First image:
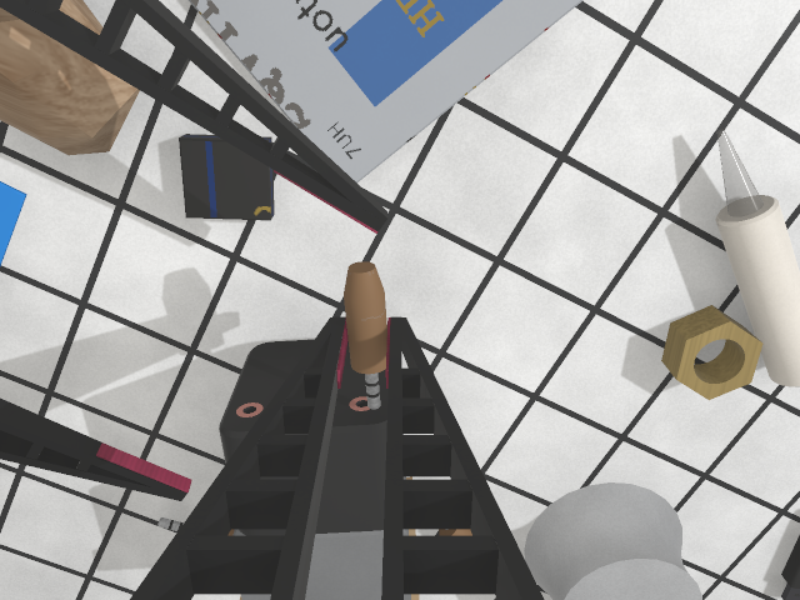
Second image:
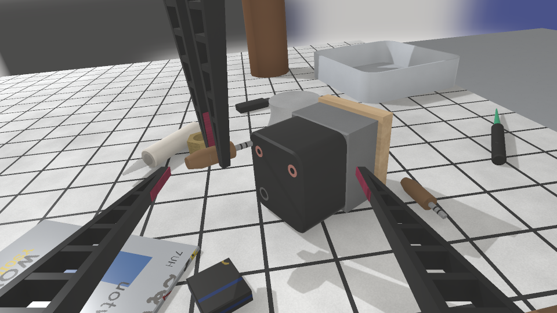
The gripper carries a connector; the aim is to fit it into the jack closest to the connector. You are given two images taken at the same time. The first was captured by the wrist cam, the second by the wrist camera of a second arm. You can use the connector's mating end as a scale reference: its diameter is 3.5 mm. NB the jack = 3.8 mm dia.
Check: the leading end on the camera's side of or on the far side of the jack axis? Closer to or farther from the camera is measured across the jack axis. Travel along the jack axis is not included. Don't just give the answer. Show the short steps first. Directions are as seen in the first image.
The first image: leading end at (374, 406), jack at (362, 403)
The second image: leading end at (251, 143), jack at (259, 151)
Let g be the gap along the axis, d the offset away from the first image's camera, and s the offset to the right in the first image
s ≈ 3.2 mm
In the first image it looks -1.1 mm out along the axis: 0.85 g + 0.53 d - 0.01 s = -1.1
In the second image it looks -6.4 mm across the axis (down is positive): 0.89 d - 0.46 s = -6.4
Solving: g = 2.2 mm, d = -5.5 mm
Answer: Camera's side
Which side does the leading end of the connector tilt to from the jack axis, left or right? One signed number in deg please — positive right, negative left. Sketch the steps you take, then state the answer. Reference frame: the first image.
Leading end at (374, 406)
30 mm back along its center line: (365, 309)
If it were straight, that would be at (366, 305)
The difference has a component of 1.1 px left
At about 3.98 px/mm, that's 1.1 / 3.98 = 0.3 mm
Its tail end leans asin(0.3 / 30) = 1° that way, so its leading end points right
Answer: 1
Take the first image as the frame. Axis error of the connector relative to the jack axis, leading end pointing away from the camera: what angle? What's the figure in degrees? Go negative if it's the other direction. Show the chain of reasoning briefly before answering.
If it were straight, the connector would be seen about 58° from end-on
It's seen about 54° from end-on
Its tail end leans 58 - 54 = 4° towards the camera, so its leading end points away from the camera
Answer: 4
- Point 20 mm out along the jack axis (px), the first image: (356, 339)
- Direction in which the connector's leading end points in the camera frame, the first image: [0.06, 0.89, 0.46]
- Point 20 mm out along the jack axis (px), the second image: (230, 163)
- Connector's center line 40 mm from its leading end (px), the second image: (190, 162)
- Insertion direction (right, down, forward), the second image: [0.79, -0.35, 0.51]
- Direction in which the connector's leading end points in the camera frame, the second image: [0.79, -0.29, 0.54]
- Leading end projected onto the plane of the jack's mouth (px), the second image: (254, 141)
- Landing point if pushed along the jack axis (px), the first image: (374, 413)
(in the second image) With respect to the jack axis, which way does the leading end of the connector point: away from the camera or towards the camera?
Away
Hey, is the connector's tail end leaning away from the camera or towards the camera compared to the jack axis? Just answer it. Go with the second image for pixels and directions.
Towards
